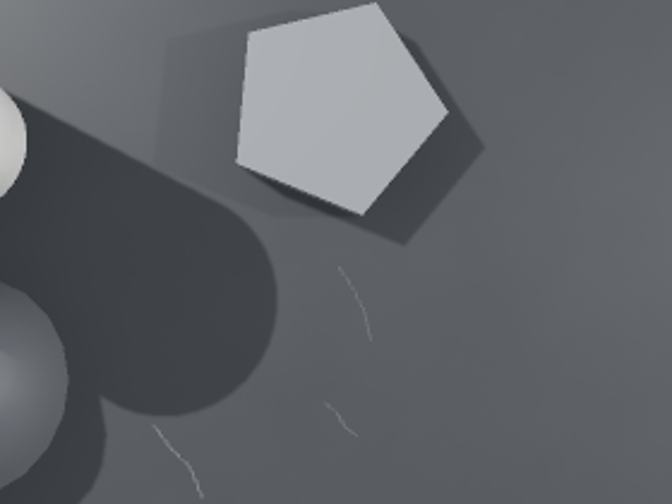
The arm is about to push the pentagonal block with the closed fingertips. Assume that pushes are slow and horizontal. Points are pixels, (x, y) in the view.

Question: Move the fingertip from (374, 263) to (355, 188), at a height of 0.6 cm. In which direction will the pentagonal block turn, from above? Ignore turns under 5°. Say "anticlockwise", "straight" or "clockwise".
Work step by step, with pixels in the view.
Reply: In the view, it goes mostly up.
The center of mass is at (333, 108).
The push's line passes through the center of mass.
Pushing up, through the center of mass, slides it with almost no turn.
Answer: straight
